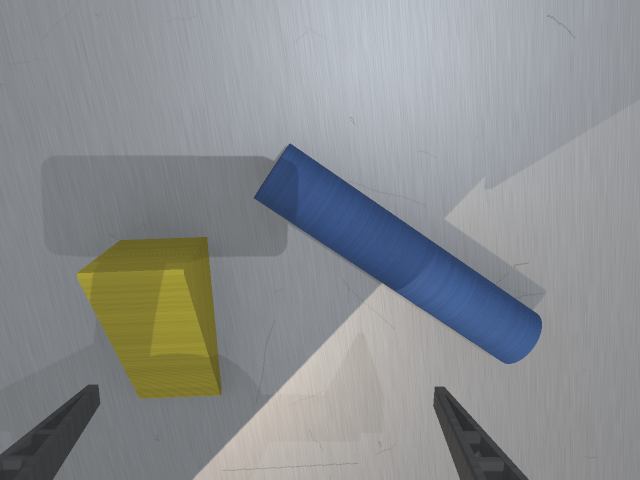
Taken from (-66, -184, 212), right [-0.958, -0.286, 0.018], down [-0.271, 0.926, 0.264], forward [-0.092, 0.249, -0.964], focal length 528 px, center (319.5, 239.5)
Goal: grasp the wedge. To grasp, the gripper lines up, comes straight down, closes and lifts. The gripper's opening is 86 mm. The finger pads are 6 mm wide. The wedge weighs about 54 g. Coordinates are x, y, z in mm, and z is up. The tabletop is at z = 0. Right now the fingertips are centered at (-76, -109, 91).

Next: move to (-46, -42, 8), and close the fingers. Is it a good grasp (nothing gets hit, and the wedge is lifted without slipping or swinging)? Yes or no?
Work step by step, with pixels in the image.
Open fingertips: (76, 405) and (274, 406)
Their height above the table: 8 mm
Way in: clear.
Between the pads: nothing. They close 4 mm short of it.
Answer: No
